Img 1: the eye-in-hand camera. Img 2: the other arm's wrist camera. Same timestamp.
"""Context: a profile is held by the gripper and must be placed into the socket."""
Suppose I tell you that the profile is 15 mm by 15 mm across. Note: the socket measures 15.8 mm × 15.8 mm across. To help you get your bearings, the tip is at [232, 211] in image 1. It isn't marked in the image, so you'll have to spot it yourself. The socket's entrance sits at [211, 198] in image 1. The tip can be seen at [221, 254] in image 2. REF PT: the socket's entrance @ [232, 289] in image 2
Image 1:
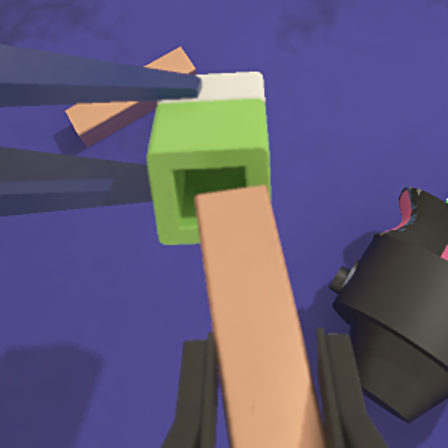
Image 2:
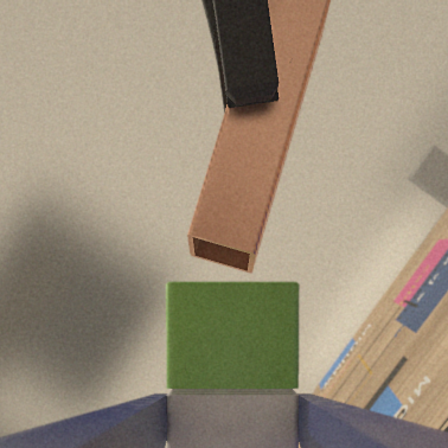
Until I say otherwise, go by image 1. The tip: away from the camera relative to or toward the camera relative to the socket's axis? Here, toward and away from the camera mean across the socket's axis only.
Toward
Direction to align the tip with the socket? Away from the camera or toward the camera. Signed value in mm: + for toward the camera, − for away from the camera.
-3
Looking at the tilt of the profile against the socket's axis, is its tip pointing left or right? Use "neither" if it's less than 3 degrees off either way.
Left
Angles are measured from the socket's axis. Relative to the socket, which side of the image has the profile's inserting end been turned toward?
Left
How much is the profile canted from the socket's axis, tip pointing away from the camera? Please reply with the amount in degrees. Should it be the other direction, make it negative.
-16
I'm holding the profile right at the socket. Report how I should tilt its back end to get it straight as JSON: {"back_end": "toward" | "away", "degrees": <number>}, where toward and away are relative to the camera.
{"back_end": "toward", "degrees": 16}
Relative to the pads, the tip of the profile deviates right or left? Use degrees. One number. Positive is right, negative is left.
-8
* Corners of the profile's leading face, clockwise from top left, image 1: [193, 195], [267, 184], [267, 226], [199, 237]
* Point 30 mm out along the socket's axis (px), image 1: [206, 299]
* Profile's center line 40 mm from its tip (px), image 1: [268, 406]
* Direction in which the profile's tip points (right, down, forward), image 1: [-0.15, -0.71, 0.69]
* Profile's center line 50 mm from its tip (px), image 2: [283, 47]
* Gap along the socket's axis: 8 mm
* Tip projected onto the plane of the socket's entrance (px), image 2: [221, 291]
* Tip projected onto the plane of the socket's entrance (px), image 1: [232, 188]
